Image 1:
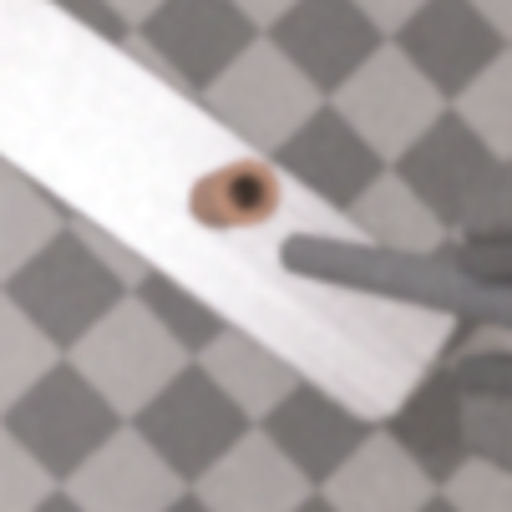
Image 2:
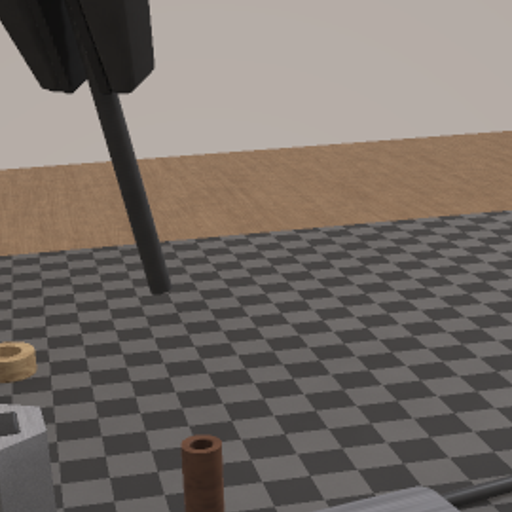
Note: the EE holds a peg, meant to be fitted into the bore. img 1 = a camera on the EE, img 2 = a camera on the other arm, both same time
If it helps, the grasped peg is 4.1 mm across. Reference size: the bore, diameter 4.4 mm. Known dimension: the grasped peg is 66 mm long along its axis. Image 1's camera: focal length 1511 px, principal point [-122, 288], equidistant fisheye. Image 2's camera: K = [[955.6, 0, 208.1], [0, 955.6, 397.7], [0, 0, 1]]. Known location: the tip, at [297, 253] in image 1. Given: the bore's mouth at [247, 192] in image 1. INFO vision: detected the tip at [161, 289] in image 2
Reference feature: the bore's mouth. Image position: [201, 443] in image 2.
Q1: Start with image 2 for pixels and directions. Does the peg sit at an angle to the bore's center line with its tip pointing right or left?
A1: right
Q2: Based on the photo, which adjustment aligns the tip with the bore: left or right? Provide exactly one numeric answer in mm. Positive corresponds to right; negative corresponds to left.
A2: 5.7
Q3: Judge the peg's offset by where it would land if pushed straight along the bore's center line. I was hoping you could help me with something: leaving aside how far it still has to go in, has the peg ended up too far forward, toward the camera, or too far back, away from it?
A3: back
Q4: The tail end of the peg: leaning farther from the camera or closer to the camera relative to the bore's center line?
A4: closer
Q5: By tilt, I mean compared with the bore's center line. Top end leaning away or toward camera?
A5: toward
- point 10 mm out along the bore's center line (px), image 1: [261, 188]
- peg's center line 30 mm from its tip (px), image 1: [450, 286]
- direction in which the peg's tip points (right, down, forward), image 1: [-0.13, -0.11, 0.99]
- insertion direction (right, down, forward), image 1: [0.09, -0.02, 1.00]
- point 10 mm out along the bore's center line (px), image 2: [198, 396]
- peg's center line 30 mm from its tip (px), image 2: [115, 130]
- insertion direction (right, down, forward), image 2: [0.04, 0.91, 0.41]
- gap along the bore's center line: 30.0 mm
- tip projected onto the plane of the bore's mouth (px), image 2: [171, 436]
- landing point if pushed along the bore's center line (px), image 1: [249, 253]
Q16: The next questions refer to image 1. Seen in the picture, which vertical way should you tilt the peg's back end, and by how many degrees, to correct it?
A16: Up, 5°
